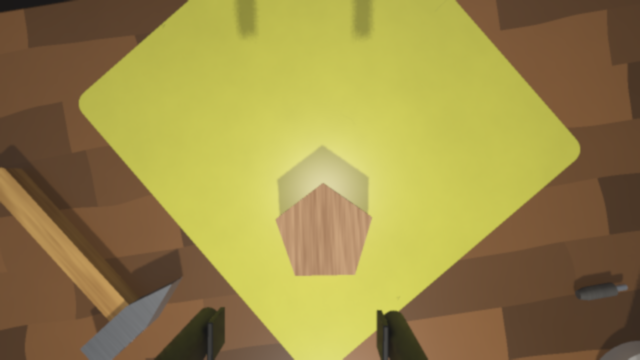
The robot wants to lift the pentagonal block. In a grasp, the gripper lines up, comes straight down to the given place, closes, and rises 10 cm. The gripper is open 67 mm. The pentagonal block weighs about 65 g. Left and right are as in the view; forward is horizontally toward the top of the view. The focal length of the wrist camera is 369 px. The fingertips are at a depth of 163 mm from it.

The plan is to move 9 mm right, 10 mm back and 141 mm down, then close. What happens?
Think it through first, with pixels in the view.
Open fingertips: [282, 269] and [364, 270]
Their height above the table: 13 mm
Way in: clear.
The fingers overlap it by 16 mm from their tips.
Width at the pads: 51 mm
Once gripped, the pads press on it about 20° from head-on.
Weight: about 65 g
Center of mass: [324, 231], 30 mm horizontally from the middle of where it's gripped
The pads can hold that.
Answer: It's held firmly, and lifts cleanly.

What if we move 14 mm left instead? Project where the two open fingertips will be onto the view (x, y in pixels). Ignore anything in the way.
[193, 324] and [344, 327]

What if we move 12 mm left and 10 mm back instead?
[198, 346] and [349, 349]

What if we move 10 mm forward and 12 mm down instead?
[232, 293] and [372, 296]

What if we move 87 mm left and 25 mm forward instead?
[30, 267] and [179, 270]

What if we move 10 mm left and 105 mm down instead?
[250, 267] and [342, 269]
